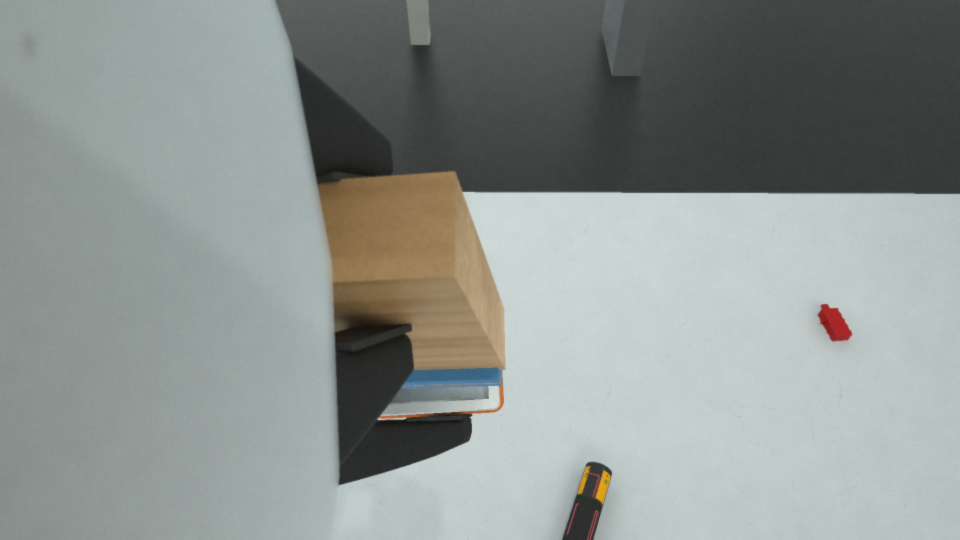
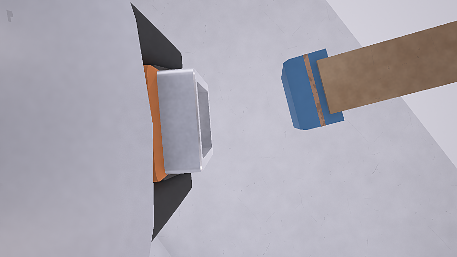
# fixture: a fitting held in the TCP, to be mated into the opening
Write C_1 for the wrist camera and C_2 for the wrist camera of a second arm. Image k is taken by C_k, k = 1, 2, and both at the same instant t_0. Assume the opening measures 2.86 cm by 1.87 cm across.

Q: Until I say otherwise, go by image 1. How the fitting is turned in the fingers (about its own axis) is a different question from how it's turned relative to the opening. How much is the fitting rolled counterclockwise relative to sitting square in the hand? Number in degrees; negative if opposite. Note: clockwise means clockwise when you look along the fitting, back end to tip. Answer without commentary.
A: -3

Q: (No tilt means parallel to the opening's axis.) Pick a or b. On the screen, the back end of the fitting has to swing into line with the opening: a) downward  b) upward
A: a

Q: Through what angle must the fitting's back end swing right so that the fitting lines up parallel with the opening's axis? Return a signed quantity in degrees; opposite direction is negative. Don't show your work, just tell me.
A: 8

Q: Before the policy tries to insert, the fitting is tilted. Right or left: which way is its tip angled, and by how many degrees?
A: Right, 8 degrees

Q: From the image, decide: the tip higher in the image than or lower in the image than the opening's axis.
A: higher

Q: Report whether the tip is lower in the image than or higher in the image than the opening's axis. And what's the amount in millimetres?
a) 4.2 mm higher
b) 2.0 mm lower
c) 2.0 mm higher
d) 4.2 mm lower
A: a

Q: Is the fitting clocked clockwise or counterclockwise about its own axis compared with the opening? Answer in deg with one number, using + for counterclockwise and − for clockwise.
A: -2

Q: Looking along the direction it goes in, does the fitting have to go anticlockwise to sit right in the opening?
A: Yes

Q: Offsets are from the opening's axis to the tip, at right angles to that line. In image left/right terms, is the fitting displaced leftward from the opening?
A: No

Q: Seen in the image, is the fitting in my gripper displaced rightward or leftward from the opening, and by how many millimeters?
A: Rightward, 3.4 mm
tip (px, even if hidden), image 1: x=441, y=348
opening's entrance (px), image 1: x=433, y=366
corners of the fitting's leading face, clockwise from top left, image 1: x=385, y=314, x=498, y=309, x=500, y=384, x=382, y=388
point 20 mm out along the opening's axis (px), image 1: x=427, y=366
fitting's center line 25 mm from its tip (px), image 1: x=416, y=322
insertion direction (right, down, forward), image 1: [-0.01, 0.13, 0.99]
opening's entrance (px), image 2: x=205, y=119
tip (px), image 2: x=289, y=100
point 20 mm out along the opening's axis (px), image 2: x=275, y=114
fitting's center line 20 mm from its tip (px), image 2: x=358, y=81
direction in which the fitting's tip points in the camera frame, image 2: [-0.96, 0.25, 0.15]
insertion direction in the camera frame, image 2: [-1.00, 0.07, 0.02]
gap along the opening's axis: 24.9 mm
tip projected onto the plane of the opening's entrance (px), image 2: x=205, y=106
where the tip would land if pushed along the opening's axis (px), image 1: x=446, y=350
